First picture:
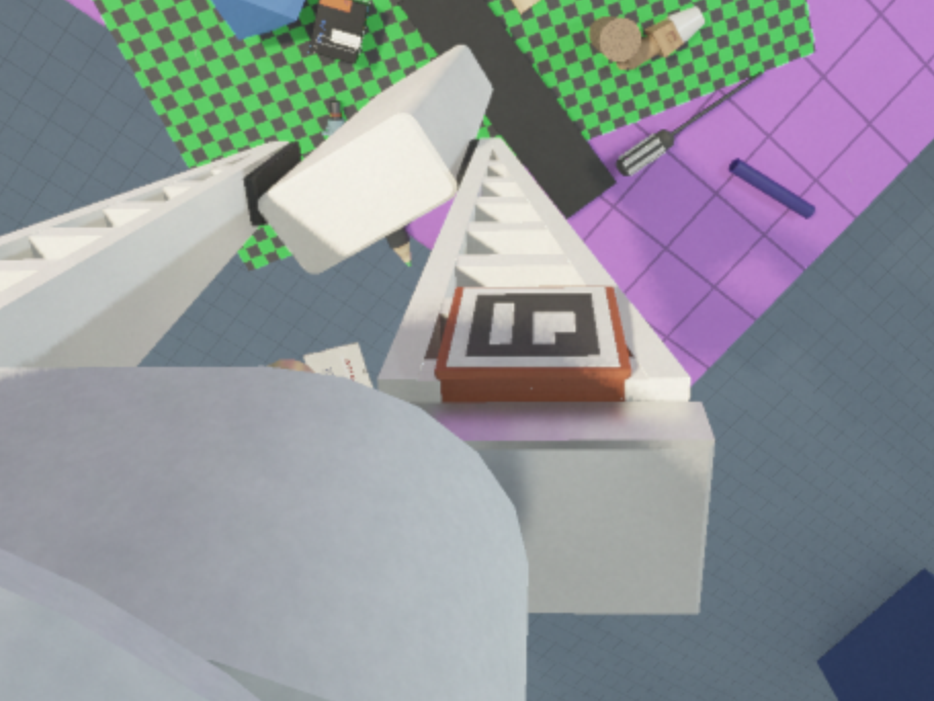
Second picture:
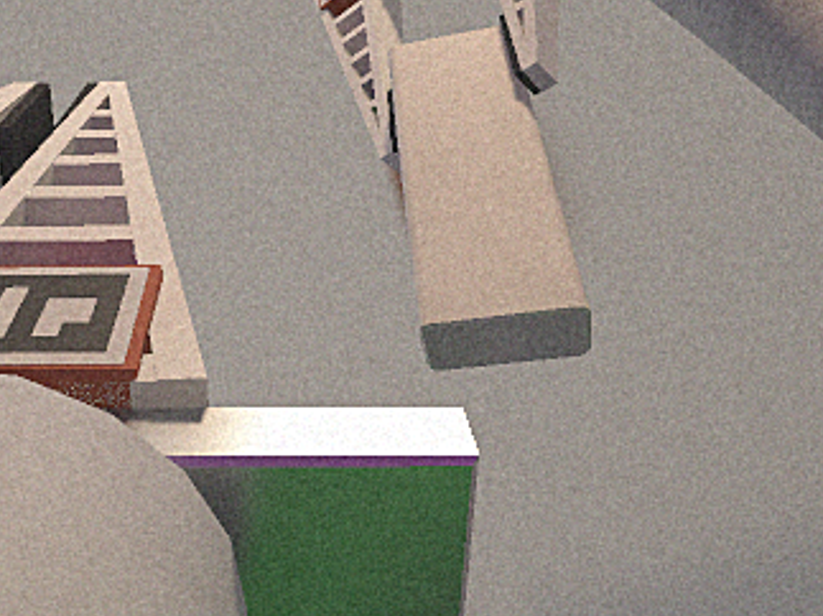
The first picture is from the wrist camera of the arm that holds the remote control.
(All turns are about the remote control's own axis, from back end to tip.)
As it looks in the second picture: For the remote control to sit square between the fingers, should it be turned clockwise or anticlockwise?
anticlockwise
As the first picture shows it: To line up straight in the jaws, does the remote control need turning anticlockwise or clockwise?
clockwise
